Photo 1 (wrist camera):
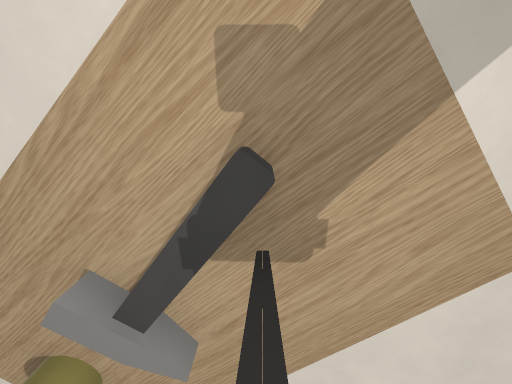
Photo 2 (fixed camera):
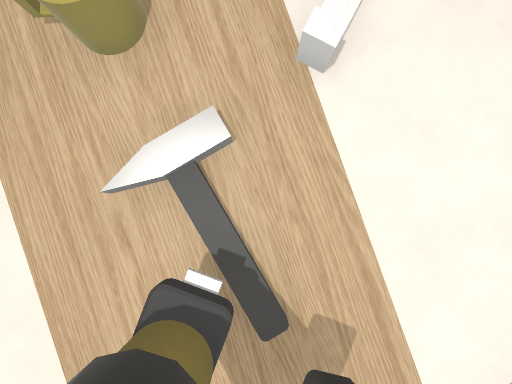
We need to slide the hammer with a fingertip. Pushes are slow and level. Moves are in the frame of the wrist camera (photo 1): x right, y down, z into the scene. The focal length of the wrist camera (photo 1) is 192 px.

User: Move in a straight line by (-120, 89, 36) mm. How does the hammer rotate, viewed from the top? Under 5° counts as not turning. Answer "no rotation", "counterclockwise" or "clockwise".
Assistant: clockwise

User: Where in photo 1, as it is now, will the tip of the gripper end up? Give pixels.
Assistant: (134, 335)

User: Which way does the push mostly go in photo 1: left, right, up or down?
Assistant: left

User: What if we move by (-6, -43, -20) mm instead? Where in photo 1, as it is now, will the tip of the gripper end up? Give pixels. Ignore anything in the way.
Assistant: (255, 196)

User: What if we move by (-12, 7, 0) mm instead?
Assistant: (247, 263)
